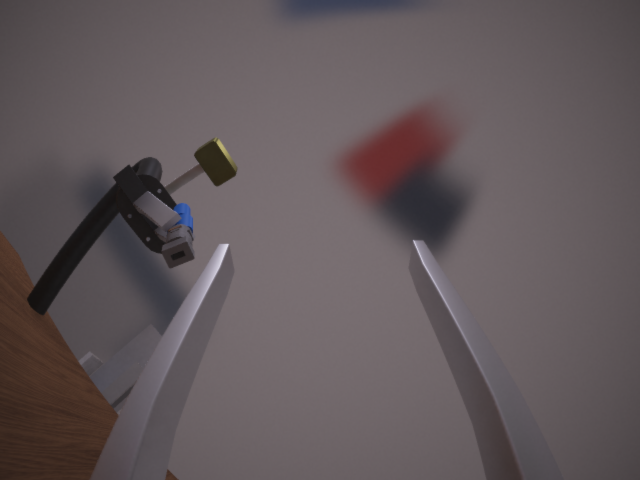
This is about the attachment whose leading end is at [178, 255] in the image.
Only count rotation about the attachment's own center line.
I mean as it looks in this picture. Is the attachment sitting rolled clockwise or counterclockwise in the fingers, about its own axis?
Clockwise

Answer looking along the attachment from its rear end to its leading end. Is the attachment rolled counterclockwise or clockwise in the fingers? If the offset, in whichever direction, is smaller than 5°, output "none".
Counterclockwise

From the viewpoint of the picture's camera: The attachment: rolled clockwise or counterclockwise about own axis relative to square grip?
Clockwise

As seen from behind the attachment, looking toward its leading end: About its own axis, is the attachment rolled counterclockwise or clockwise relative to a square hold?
Counterclockwise
